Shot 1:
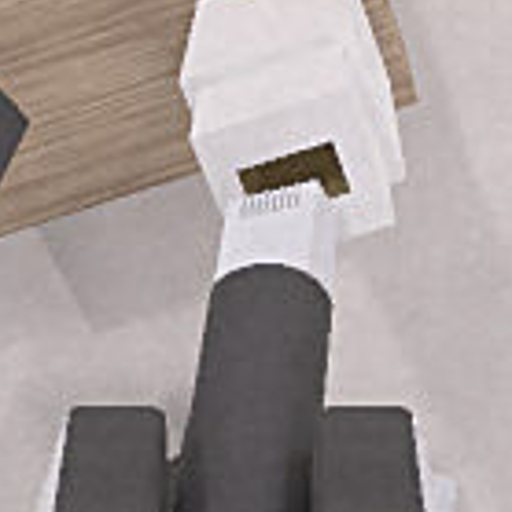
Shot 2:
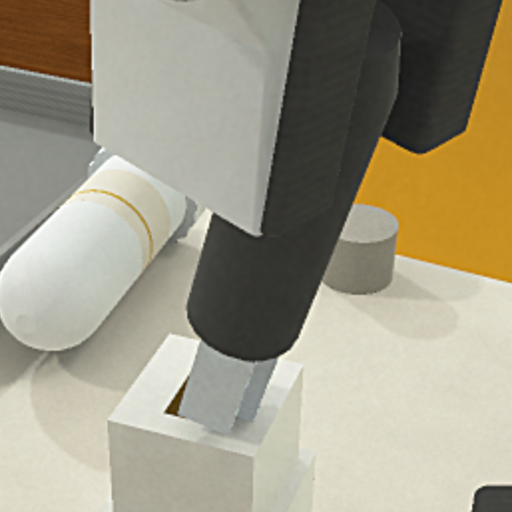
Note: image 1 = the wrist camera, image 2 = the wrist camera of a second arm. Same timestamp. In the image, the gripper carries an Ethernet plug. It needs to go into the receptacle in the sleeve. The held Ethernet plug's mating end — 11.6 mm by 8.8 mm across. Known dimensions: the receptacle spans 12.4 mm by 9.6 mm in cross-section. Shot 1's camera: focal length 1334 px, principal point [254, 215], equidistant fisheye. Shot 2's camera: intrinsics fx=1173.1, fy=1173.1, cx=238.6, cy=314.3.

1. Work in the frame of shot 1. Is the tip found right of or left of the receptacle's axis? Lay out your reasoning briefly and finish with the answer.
Tip at [283, 208], receptacle at [293, 181]
Gap along the axis ≈ 2.0 mm
Pushed straight in, it lands at [283, 200]
Its miss has a component of 10.1 px left
Scale that way ≈ 8.22 px/mm
Offset = 10.1 / 8.22 = 1.2 mm
Answer: left

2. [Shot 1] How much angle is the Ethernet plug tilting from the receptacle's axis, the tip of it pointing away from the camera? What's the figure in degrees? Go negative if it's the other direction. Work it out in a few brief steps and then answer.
Tip at [283, 208]
30 mm back along its center line: [257, 406]
If it were straight, that would be at [279, 338]
The difference has a component of 77.1 px farther from the camera
At about 8.01 px/mm, that's 77.1 / 8.01 = 9.6 mm
Its tail end leans asin(9.6 / 30) = 19° that way, so its tip points closer to the camera
Answer: -19

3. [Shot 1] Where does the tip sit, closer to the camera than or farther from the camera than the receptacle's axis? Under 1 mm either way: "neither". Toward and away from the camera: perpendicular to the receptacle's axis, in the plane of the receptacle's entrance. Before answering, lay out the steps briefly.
Shot 1: tip at [283, 208], receptacle at [293, 181]
Shot 2: tip at [218, 391], receptacle at [208, 391]
Let g be the gap along the axis, d the offset away from shot 1's camera, and s the offset to the right in shot 1
s ≈ -1.2 mm
In shot 1 it looks 3.2 mm out along the axis: 0.42 g + 0.91 d + 0.01 s = 3.2
In shot 2 it looks -0.1 mm out along the axis: 0.79 g - 0.41 d + 0.46 s = -0.1
Solving: g = 1.9 mm, d = 2.6 mm
Answer: farther
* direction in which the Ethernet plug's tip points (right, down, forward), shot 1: [0.10, -0.71, 0.70]
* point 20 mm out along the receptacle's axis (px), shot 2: [209, 257]
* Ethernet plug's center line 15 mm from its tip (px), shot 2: [244, 316]
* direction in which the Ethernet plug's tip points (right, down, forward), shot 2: [-0.21, 0.63, 0.75]
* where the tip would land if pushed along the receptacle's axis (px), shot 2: [218, 404]
